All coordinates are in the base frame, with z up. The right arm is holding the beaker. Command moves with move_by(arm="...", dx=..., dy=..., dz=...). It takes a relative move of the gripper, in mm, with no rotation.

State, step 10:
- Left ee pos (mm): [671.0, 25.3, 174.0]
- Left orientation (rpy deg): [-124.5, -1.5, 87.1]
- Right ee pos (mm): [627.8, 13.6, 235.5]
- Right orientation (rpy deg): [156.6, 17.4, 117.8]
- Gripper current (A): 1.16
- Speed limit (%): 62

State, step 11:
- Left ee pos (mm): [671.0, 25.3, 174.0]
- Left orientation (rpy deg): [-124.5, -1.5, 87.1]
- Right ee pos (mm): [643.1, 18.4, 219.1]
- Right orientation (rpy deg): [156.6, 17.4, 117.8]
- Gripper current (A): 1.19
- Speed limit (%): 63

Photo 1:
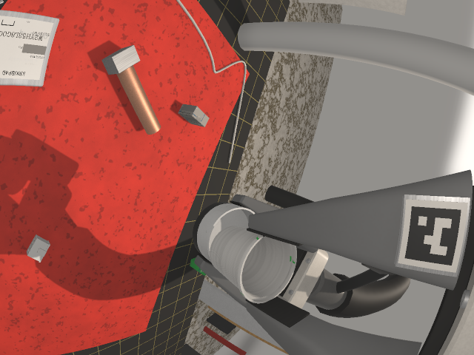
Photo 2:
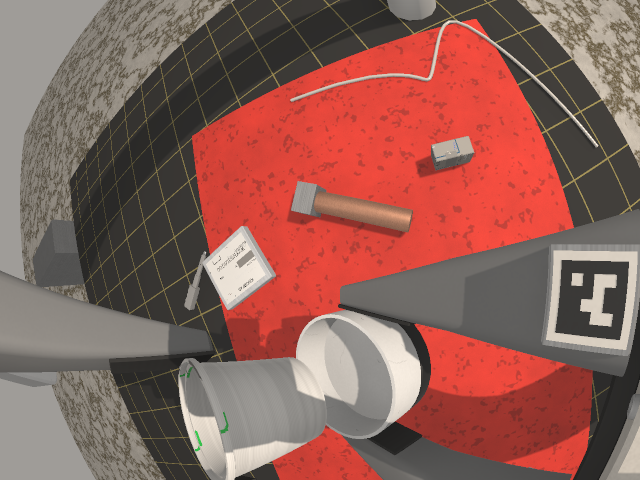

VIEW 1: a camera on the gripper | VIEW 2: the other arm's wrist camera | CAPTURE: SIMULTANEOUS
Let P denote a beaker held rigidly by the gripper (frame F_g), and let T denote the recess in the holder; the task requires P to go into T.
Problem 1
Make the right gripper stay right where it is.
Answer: move_by(arm="right", dx=0.0, dy=0.0, dz=0.0)
